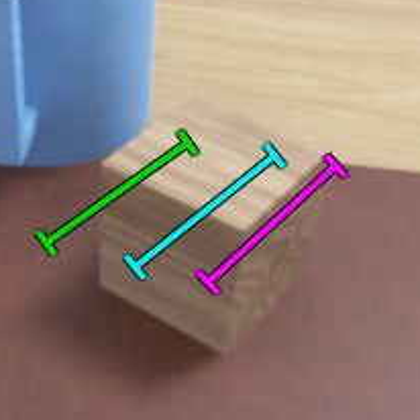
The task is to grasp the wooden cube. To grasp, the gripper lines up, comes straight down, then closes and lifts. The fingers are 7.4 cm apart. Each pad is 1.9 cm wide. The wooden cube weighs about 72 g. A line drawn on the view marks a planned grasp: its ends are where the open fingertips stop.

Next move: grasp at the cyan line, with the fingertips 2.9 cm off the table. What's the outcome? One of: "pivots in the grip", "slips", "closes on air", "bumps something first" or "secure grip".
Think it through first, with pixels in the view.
Open fingertips: [135, 266] and [274, 155]
Way in: clear.
The fingers overlap it by 2.0 cm from their tips.
Width at the pads: 4.9 cm
Once gripped, the pads press on it head-on.
Weight: about 72 g
Center of mass: [209, 220], 0.1 cm horizontally from the middle of where it's gripped
The pads can hold that.
Answer: secure grip
